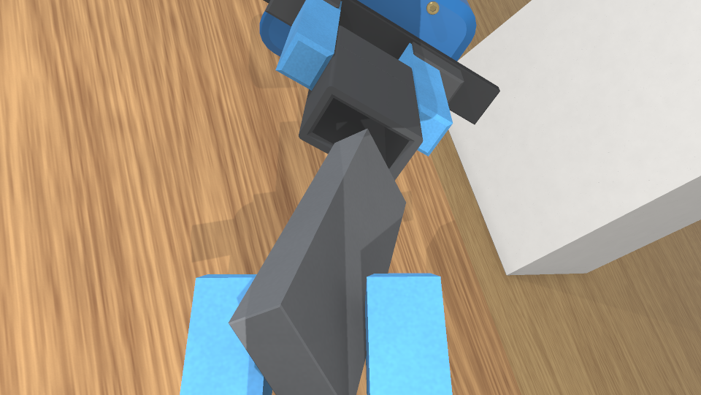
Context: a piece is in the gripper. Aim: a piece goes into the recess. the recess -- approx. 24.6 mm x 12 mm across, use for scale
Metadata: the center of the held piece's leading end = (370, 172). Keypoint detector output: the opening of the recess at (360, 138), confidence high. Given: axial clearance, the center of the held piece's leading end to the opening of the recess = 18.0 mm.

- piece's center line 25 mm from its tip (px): (353, 216)
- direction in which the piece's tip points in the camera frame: [0.19, -0.42, 0.89]
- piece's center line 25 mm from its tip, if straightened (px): (370, 225)
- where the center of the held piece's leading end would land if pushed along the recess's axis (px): (371, 142)
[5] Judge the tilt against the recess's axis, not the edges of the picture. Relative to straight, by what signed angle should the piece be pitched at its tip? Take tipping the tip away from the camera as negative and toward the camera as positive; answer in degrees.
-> +4.8°
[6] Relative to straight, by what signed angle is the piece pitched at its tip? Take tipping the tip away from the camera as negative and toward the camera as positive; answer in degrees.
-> -4.8°
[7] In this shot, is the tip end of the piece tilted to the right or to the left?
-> It's tilted to the right.
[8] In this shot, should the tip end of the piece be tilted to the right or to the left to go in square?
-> It should be tilted to the left.
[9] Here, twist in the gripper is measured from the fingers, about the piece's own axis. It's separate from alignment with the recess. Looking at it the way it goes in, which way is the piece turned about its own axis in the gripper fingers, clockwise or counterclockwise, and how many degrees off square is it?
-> 28.1° counterclockwise
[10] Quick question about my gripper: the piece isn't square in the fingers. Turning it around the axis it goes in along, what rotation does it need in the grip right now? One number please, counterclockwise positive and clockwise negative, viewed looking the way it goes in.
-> -28.1°
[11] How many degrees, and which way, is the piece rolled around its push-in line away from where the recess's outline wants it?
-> 30.7° clockwise.
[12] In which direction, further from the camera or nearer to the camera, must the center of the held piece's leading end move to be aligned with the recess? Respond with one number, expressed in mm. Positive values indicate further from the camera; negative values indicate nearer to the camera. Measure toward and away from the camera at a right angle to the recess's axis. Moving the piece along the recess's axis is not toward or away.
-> -1.2
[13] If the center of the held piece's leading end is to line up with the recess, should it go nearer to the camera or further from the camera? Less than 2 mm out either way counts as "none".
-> none
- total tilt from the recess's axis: 10.4°
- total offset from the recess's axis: 3.1 mm
